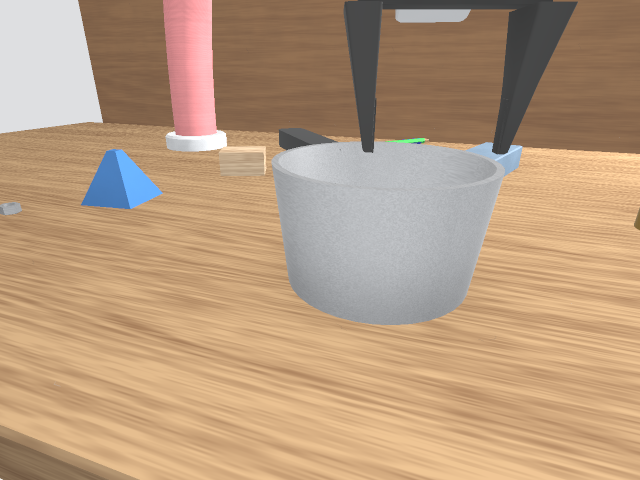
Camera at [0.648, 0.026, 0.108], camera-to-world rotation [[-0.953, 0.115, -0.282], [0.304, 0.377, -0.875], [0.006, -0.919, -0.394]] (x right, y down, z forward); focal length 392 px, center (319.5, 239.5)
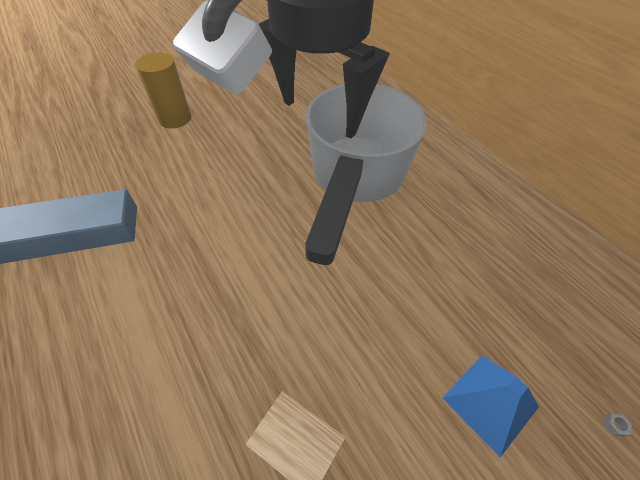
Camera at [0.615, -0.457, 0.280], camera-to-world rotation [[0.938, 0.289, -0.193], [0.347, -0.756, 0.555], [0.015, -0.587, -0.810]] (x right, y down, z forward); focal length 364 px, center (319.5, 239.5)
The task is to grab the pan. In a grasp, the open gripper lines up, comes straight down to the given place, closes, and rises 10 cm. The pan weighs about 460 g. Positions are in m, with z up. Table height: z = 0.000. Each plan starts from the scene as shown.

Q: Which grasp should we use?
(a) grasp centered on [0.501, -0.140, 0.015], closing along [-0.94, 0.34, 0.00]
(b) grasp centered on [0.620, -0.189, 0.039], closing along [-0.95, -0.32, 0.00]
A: (a)

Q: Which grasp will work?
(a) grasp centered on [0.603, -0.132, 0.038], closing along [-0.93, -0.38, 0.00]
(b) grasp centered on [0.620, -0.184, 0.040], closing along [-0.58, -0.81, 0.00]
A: (a)

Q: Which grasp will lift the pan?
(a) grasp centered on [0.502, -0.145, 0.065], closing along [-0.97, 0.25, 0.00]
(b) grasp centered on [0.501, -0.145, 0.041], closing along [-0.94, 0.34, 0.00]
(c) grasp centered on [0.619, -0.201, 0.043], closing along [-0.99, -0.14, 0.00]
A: (b)

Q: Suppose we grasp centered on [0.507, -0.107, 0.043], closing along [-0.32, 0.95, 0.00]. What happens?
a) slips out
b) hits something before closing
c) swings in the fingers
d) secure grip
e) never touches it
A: c

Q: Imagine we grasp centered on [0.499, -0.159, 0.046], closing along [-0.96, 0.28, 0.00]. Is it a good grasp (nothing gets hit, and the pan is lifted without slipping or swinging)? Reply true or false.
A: false

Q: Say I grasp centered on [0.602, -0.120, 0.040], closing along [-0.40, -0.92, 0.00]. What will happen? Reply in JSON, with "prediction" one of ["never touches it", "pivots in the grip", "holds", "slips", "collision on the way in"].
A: {"prediction": "pivots in the grip"}
